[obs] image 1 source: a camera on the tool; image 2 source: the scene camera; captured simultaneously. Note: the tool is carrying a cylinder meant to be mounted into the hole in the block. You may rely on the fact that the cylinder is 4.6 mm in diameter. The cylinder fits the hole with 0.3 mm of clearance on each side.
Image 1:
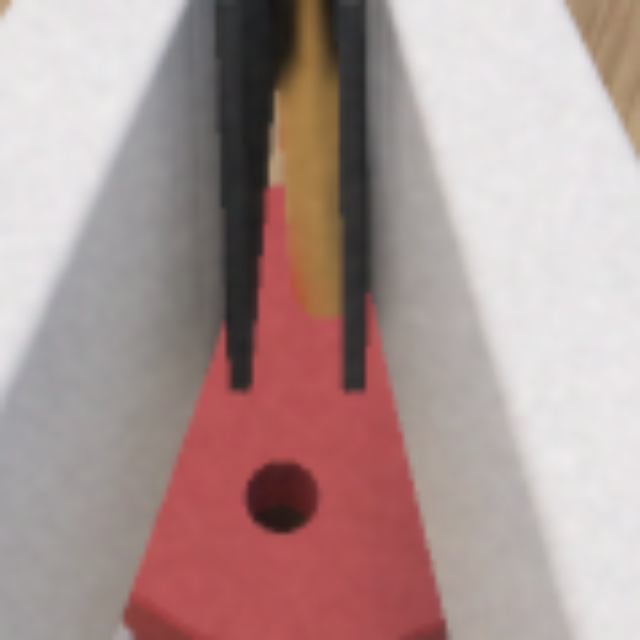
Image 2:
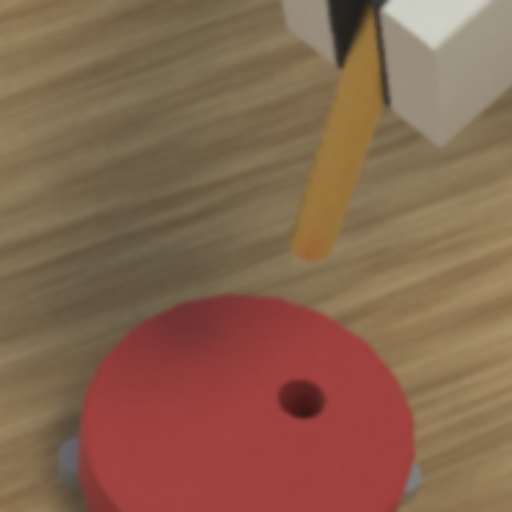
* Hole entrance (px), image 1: (282, 496)
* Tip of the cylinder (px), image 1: (326, 284)
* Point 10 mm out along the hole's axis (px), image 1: (286, 435)
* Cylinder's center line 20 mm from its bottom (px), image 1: (318, 127)
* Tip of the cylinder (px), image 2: (311, 242)
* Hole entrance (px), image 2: (301, 399)
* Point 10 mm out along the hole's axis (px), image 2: (315, 345)
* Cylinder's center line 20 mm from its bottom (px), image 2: (351, 121)
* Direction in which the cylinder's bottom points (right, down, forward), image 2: [-0.10, 0.56, 0.82]
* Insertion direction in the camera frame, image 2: [-0.06, 0.60, 0.80]
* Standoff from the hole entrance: 27.8 mm
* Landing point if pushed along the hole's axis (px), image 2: (274, 399)
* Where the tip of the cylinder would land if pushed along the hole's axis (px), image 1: (312, 467)

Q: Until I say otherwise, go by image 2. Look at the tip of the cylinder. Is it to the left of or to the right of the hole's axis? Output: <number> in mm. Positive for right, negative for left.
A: -2.9

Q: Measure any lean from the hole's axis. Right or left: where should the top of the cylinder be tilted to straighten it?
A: left

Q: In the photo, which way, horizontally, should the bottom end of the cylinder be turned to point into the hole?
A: Right

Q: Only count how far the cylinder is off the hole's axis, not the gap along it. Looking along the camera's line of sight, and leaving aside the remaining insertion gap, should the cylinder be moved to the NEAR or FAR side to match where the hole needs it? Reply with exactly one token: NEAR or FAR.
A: FAR

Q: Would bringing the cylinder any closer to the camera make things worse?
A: Yes
